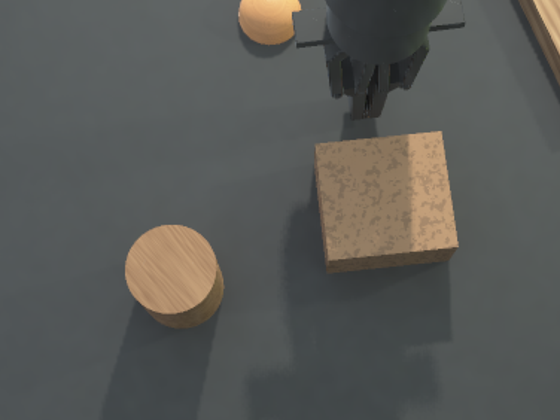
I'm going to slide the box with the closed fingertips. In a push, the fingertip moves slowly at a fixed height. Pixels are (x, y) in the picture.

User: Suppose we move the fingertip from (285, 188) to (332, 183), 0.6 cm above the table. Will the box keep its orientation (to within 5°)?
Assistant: No.
